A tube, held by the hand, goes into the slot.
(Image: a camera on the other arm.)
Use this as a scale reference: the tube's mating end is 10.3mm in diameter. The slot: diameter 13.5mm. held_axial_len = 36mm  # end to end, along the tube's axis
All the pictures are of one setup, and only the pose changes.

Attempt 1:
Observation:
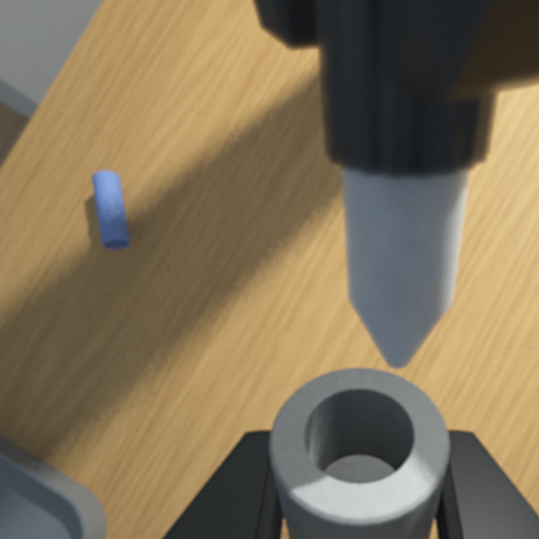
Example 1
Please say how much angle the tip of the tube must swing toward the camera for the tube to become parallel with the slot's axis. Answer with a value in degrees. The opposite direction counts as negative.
-3

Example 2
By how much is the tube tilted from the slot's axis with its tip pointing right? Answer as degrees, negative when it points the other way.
1

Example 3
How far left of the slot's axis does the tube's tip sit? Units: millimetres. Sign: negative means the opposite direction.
-4.1

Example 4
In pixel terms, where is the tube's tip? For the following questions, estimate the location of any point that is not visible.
(397, 360)

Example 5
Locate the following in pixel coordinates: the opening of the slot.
(359, 431)

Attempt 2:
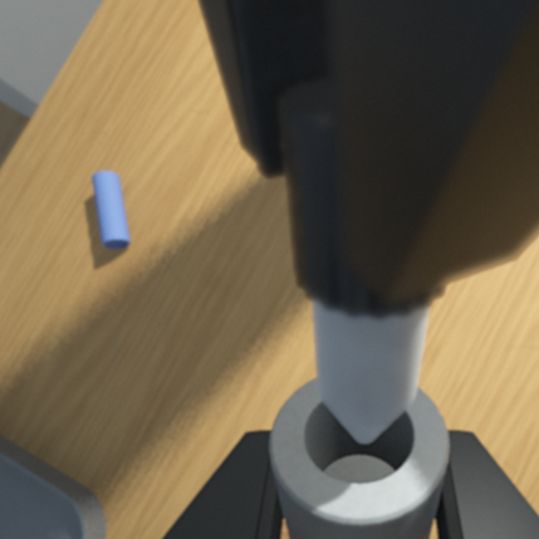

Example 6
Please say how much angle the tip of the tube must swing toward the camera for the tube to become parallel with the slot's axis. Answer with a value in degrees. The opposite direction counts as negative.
0

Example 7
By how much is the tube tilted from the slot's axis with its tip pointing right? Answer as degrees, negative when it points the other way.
-1

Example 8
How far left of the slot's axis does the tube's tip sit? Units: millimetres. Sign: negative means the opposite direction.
-0.6

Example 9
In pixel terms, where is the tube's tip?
(364, 434)

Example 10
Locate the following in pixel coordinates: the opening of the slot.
(359, 431)

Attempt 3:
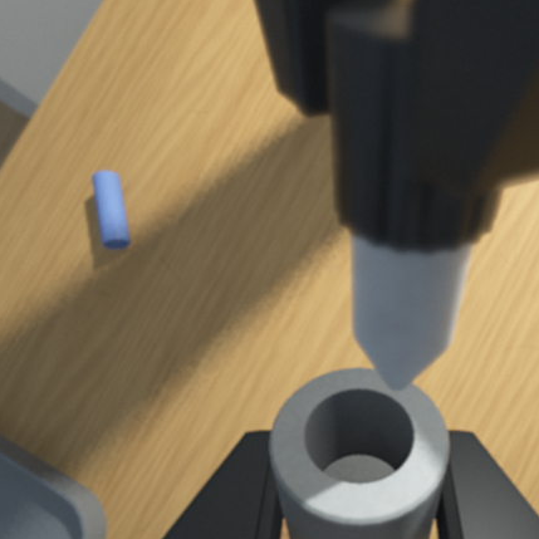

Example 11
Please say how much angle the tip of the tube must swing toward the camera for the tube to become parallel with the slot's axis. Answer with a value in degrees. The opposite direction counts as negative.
4

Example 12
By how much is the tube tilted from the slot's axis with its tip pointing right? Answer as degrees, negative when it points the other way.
0

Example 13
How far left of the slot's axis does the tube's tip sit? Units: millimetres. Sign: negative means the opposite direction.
-4.2

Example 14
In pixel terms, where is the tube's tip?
(396, 381)

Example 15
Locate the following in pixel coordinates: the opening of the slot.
(359, 431)

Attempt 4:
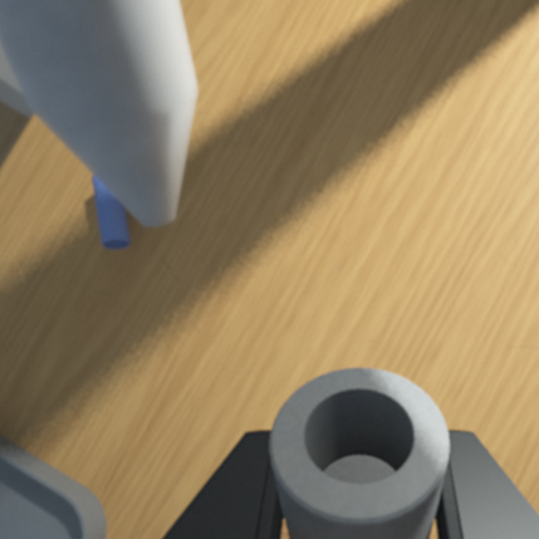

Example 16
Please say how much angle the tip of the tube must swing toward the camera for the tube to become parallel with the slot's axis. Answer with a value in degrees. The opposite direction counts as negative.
0

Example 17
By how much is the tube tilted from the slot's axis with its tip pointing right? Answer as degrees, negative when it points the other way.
0

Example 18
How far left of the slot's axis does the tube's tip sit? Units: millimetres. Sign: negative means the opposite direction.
15.6

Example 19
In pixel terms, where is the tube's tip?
(158, 218)

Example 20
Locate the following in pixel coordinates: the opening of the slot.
(359, 431)

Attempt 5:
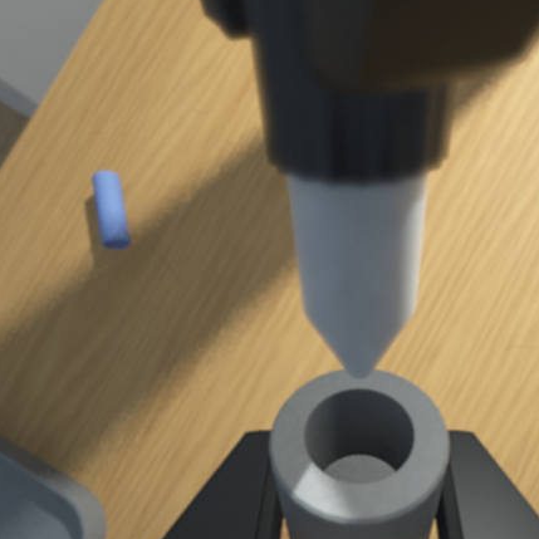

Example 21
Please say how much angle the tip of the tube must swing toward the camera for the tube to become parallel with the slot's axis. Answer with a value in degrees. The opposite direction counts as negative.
0

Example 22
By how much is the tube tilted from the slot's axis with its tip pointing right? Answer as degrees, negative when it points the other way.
0

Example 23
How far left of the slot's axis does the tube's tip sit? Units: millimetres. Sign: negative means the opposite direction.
0.0

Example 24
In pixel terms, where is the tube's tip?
(359, 369)

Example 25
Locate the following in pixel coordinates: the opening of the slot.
(359, 431)
